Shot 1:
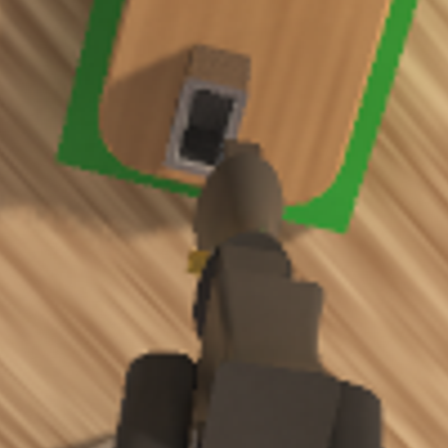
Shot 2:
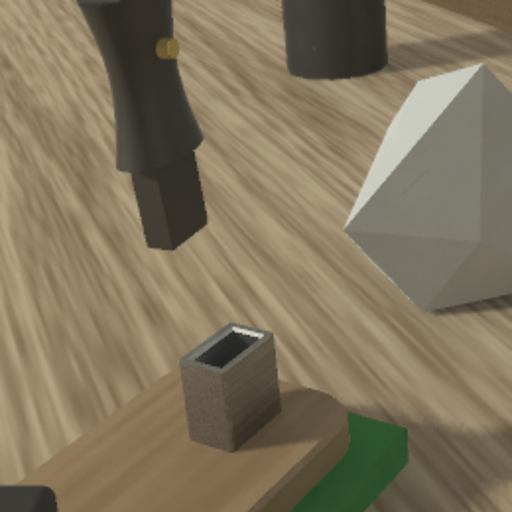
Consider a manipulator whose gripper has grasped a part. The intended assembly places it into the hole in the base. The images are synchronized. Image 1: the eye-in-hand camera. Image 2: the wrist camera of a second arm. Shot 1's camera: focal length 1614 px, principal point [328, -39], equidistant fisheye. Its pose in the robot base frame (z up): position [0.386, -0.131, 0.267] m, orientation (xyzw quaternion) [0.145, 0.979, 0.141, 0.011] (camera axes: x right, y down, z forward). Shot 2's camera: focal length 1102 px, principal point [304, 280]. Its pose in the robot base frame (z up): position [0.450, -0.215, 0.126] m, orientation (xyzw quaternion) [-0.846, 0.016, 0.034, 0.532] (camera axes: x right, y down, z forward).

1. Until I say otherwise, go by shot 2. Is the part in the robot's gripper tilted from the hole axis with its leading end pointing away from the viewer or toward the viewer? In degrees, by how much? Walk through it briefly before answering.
If it were straight, the part would be seen about 67° from end-on
It's seen about 67° from end-on
Its back end leans 67 - 67 = 0°
Final answer: 0°
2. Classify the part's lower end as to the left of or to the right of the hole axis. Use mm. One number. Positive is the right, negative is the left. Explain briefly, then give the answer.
Leading end at [178, 236], hole at [226, 346]
Gap along the axis ≈ 22.0 mm
Pushed straight in, it lands at [194, 349]
Its miss has a component of 33.0 px to the left
Scale that way ≈ 5.66 px/mm
Offset = 33.0 / 5.66 = 5.8 mm
Final answer: -5.8
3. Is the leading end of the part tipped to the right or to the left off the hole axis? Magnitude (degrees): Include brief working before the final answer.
Leading end at [178, 236]
30 mm back along its center line: [141, 63]
If it were straight, that would be at [155, 61]
The difference has a component of 13.3 px to the left
At about 6.41 px/mm, that's 13.3 / 6.41 = 2.1 mm
Its back end leans asin(2.1 / 30) = 4° that way, so its leading end points to the right
Final answer: right, 4°
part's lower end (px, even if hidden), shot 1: [235, 174]
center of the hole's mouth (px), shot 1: [205, 130]
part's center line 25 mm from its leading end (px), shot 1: [240, 245]
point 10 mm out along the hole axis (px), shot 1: [202, 155]
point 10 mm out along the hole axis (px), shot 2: [220, 296]
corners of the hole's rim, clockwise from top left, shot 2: [191, 358], [232, 328], [260, 335], [220, 366]
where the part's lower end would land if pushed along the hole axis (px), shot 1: [240, 118]
